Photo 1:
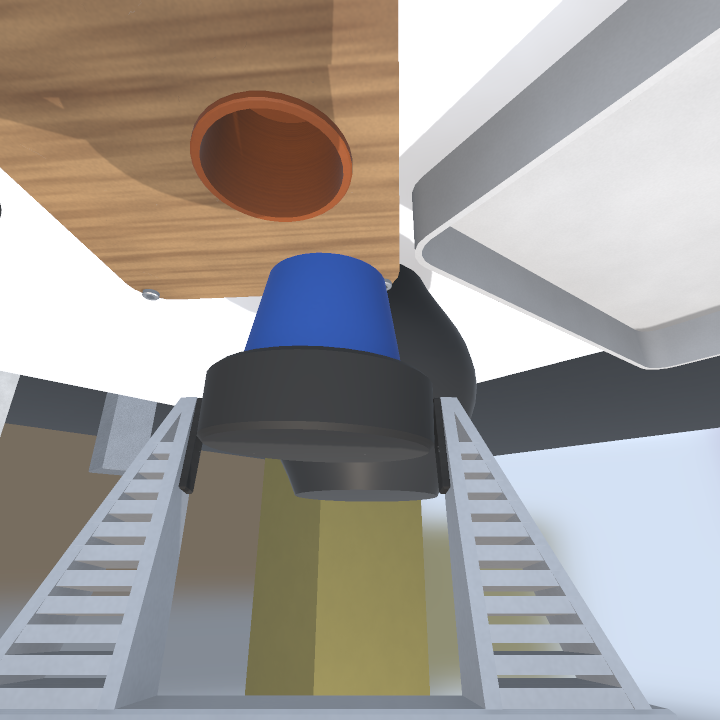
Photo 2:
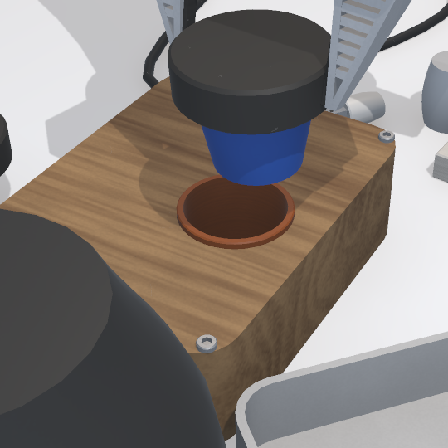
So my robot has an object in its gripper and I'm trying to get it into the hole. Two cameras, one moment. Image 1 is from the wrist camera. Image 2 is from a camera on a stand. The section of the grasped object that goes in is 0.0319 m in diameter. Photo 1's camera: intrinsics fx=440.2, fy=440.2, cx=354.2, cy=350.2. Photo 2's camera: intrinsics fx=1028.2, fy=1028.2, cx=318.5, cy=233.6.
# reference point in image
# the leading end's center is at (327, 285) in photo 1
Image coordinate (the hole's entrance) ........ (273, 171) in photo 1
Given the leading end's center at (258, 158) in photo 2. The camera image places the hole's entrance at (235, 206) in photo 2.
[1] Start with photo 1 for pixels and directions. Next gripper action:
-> Tilt the object's tail end 2.5° toward the viewer, pivoting on its leading end. Move the object 13.9 mm to the left and 4.2 mm toward the viewer. Then push it straight in.
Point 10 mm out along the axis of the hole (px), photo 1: (269, 205)
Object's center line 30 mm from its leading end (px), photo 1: (319, 419)
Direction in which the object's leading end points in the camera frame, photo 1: [0.03, -0.94, 0.35]
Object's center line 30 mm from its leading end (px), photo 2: (253, 66)
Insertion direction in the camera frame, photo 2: [-0.04, 0.78, 0.62]
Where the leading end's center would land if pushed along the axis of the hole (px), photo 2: (258, 231)
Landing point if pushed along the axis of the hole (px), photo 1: (331, 191)
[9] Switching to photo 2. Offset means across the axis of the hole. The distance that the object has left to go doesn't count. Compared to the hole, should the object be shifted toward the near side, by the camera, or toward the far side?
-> Toward the far side, 12.8 mm.
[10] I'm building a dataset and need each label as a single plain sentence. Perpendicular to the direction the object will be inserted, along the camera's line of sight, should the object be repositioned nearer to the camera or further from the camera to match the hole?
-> It should be repositioned further from the camera.
